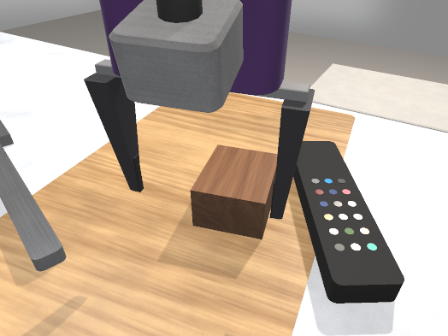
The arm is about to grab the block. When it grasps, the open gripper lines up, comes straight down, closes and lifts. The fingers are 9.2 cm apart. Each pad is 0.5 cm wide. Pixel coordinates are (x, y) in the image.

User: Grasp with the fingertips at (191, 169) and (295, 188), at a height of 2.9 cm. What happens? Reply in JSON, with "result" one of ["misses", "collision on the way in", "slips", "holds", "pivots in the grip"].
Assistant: {"result": "holds"}
